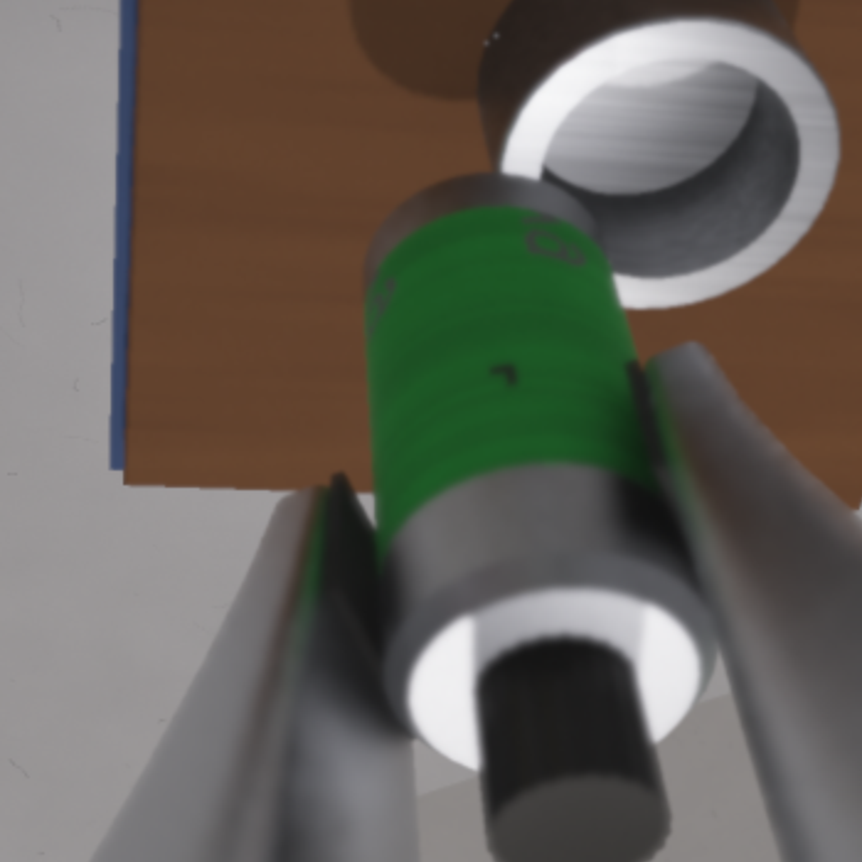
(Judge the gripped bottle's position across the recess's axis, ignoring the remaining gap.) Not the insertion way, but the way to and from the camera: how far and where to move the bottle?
3 mm closer to the camera
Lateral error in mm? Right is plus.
-22 mm
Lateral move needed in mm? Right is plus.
22 mm
